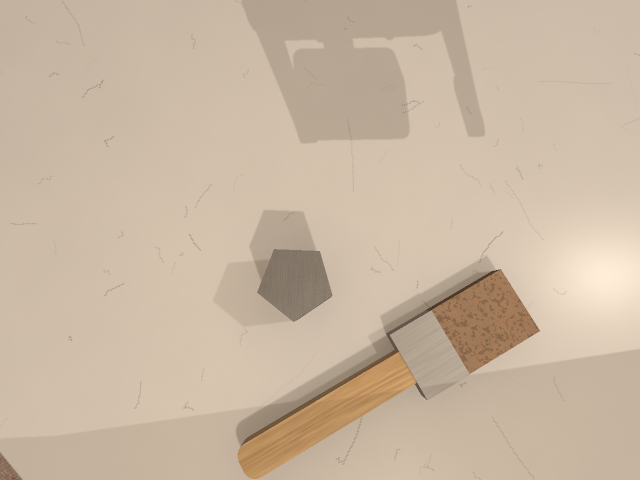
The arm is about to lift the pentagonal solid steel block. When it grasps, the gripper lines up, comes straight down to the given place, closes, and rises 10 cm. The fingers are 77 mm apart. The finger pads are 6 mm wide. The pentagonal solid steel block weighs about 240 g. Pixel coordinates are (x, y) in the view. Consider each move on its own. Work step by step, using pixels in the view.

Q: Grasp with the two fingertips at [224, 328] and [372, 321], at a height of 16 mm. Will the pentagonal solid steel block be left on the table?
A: Way in: clear.
The fingers overlap it by 20 mm from their tips.
They only catch its edge, so the first finger pushes it aside.
Answer: Yes.

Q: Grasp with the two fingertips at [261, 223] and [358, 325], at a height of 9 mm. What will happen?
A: Way in: clear.
The fingers overlap it by 27 mm from their tips.
Width at the pads: 33 mm
Once gripped, the pads press on it about 20° from head-on.
Weight: about 240 g
Center of mass: [297, 284], 9 mm horizontally from the middle of where it's gripped
The pads can hold that.
Answer: It's held firmly, and lifts cleanly.

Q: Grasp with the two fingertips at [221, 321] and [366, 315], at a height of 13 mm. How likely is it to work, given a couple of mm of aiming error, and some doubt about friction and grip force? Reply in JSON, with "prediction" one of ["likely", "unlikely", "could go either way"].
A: Way in: clear.
The fingers overlap it by 23 mm from their tips.
They only catch its edge, so the first finger pushes it aside.
Answer: {"prediction": "unlikely"}

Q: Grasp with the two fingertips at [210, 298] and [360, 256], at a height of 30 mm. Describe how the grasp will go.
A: Way in: clear.
The fingers overlap it by 6 mm from their tips.
Width at the pads: 33 mm
Once gripped, the pads press on it about 20° from head-on.
Weight: about 240 g
Center of mass: [297, 284], 4 mm horizontally from the middle of where it's gripped
The pads can hold that.
Answer: It's held firmly, and lifts cleanly.

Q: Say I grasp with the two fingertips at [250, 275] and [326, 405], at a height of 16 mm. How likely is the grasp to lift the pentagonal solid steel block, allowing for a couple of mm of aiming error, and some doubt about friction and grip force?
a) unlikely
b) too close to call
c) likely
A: Way in: clear.
The fingers overlap it by 20 mm from their tips.
They only catch its edge, so the first finger pushes it aside.
Answer: a

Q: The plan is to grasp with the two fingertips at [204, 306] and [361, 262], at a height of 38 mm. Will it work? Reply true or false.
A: Way in: clear.
Between the pads: nothing. They close 2 mm short of it.
Answer: false
